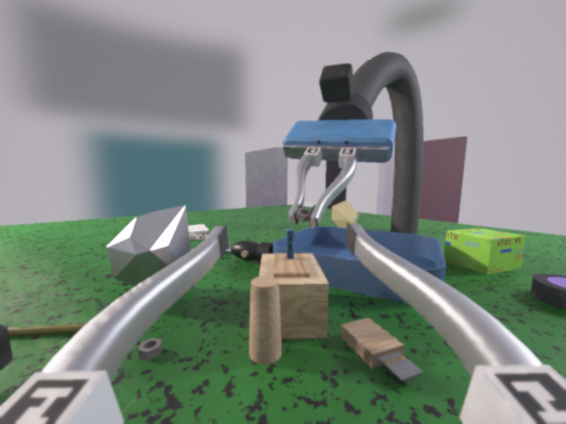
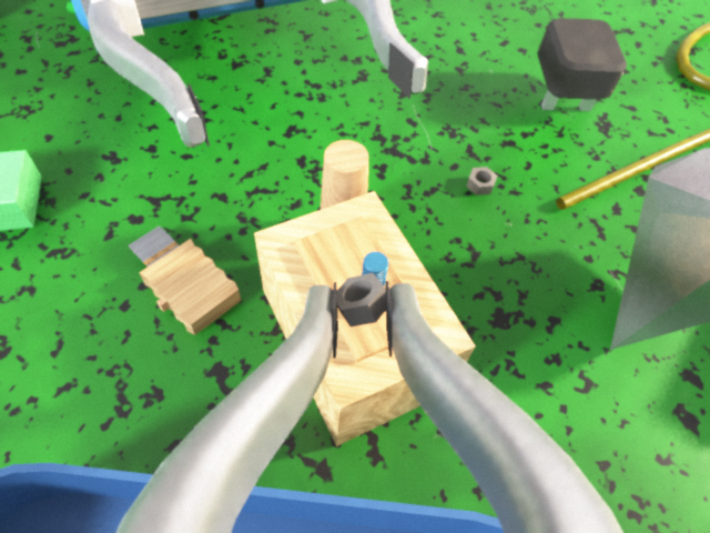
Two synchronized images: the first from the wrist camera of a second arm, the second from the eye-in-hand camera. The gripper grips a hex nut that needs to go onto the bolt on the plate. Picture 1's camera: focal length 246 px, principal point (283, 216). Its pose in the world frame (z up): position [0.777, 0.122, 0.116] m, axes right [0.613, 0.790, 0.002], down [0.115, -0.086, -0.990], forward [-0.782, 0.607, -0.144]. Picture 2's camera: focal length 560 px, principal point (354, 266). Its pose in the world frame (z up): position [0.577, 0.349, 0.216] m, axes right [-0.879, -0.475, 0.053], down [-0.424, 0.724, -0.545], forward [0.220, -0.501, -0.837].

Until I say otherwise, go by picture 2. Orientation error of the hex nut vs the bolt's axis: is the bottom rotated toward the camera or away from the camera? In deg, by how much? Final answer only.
17 deg toward
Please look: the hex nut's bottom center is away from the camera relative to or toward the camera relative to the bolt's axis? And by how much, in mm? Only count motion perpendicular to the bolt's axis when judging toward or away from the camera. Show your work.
Picture 2: bottom at (366, 308), bolt at (376, 261)
Picture 1: bottom at (302, 217), bolt at (290, 229)
Let g be the gap along the axis, d the offset away from picture 2's camera, and s the offset to the right in picture 2
s ≈ -0.8 mm
In picture 2 it looks -13.2 mm out along the axis: 0.56 g + 0.83 d = -13.2
In picture 1 it looks 11.7 mm out along the axis: 0.98 g - 0.17 d + 0.1 s = 11.7
Solving: g = 8.3 mm, d = -21.5 mm
Answer: 21.5 mm toward
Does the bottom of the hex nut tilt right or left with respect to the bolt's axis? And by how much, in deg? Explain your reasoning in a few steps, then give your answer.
Bottom at (366, 308)
10 mm back along its center line: (353, 282)
If it were straight, that would be at (368, 290)
The difference has a component of 16.9 px left
At about 3.84 px/mm, that's 16.9 / 3.84 = 4.4 mm
Its back end leans asin(4.4 / 10) = 26° that way, so its bottom points right
Answer: 26 deg right
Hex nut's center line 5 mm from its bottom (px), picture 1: (304, 213)
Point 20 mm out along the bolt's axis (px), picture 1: (290, 207)
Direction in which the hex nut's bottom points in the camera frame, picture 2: [0.35, 0.75, 0.56]
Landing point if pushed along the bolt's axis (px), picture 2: (364, 322)
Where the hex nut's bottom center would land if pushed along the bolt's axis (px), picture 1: (302, 226)
